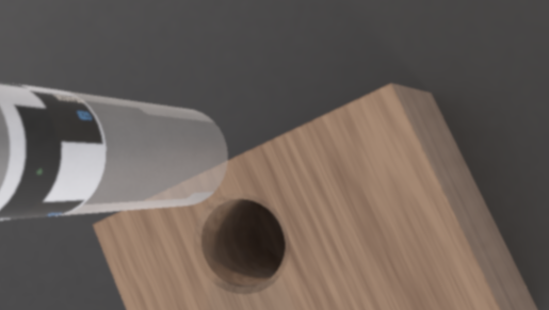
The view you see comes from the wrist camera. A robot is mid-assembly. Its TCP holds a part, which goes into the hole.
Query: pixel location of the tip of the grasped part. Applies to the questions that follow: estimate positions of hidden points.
[184, 157]
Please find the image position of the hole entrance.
[240, 243]
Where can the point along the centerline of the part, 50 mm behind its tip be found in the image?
[98, 154]
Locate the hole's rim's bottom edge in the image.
[250, 287]
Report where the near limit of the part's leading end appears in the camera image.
[223, 147]
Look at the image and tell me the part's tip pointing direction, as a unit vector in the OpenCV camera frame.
[0.49, 0.04, 0.87]
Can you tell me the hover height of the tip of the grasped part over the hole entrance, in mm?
33.5 mm
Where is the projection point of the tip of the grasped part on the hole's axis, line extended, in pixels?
[202, 256]
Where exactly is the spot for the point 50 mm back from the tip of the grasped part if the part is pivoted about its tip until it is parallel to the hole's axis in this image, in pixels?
[106, 163]
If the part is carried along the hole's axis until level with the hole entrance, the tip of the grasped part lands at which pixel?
[223, 154]
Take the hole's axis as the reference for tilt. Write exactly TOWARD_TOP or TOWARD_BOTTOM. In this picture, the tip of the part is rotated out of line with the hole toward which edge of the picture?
TOWARD_BOTTOM
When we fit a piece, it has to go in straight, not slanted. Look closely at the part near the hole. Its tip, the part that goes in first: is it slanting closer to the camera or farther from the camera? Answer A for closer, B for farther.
A
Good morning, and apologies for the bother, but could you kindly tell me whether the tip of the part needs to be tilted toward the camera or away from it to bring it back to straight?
Away
